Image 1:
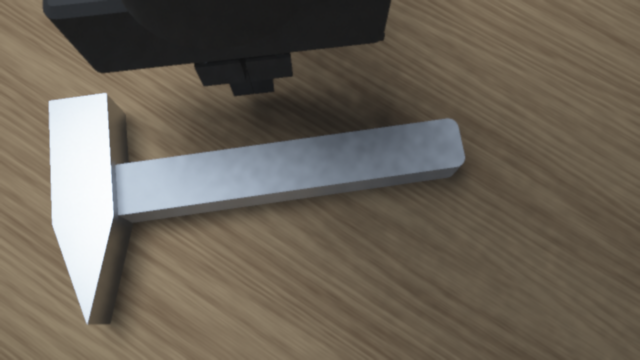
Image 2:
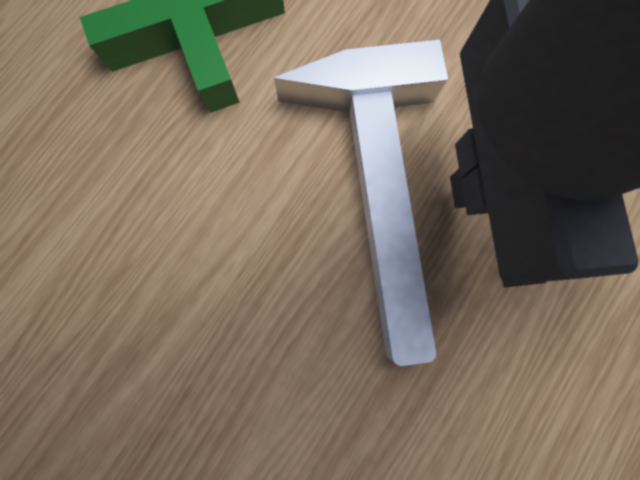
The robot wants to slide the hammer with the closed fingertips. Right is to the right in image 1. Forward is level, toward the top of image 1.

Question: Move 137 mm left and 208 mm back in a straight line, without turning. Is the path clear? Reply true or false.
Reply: false
